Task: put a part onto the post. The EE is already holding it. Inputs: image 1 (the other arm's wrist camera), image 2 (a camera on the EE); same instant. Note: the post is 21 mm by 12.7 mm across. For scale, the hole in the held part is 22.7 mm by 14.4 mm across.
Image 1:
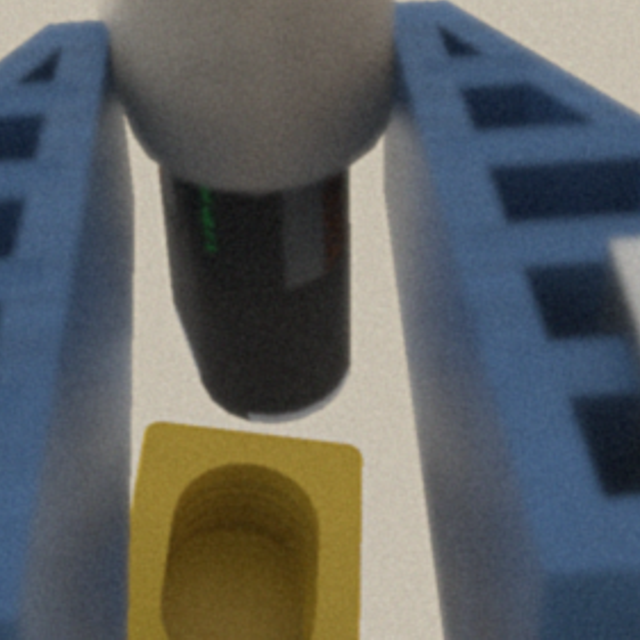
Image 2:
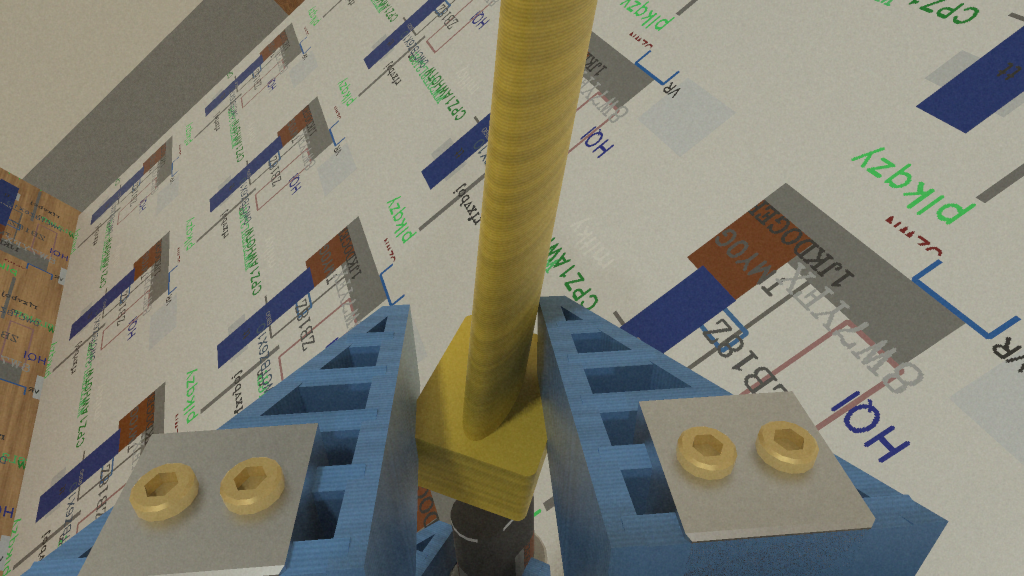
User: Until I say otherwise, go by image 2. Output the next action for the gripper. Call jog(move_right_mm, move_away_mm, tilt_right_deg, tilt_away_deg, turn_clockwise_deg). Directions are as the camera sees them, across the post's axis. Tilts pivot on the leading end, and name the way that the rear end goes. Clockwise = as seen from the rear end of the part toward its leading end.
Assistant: jog(-0.4, 5.2, -8, 5, 22)
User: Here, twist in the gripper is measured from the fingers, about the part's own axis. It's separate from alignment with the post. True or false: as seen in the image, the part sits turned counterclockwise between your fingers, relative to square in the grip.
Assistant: False
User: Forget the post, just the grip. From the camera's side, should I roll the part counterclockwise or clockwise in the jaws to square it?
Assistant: counterclockwise
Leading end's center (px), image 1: [242, 564]
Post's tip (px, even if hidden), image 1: [260, 340]
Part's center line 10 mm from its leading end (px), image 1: [231, 625]
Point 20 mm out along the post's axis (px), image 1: [269, 485]
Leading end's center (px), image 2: [489, 432]
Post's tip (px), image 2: [492, 494]
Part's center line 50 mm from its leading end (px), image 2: [523, 205]
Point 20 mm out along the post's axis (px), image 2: [487, 431]
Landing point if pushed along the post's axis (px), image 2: [495, 514]
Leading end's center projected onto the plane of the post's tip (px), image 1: [227, 384]
